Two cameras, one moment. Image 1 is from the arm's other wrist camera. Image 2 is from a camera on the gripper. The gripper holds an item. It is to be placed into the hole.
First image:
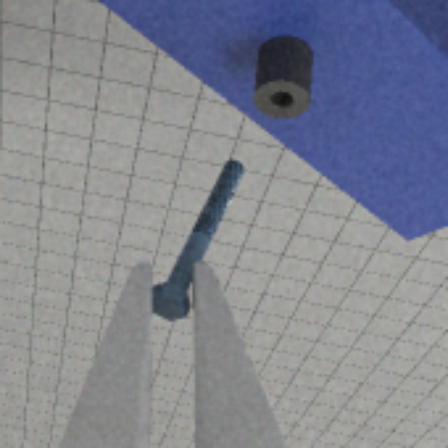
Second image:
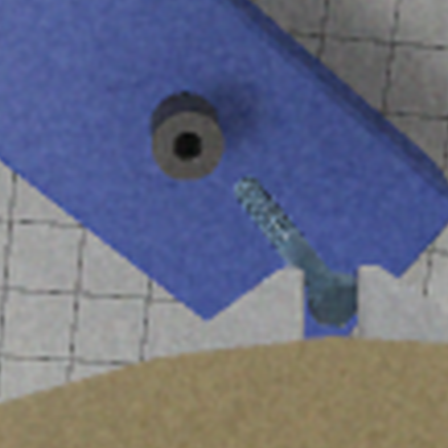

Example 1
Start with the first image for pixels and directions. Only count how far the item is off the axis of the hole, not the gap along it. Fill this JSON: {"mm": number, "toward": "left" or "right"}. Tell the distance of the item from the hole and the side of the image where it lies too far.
{"mm": 5.6, "toward": "left"}
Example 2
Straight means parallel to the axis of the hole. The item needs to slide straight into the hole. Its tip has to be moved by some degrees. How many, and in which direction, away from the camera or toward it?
8.1 degrees, toward the camera.
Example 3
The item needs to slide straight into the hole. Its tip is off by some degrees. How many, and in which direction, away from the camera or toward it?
8.1 degrees, away from the camera.
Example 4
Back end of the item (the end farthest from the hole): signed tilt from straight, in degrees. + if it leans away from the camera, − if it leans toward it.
-8.1°
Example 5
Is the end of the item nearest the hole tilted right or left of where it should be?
right
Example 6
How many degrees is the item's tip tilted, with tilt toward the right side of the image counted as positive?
13.6°
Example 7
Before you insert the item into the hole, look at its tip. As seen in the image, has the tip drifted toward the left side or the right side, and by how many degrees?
The right side, 13.6 degrees
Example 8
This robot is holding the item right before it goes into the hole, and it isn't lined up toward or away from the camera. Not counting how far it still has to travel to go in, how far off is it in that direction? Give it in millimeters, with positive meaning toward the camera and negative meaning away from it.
+1.0 mm
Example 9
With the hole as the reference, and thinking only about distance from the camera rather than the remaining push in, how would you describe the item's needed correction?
Further from the camera
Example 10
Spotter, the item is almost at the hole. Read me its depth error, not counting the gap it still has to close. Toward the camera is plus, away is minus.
+1.0 mm
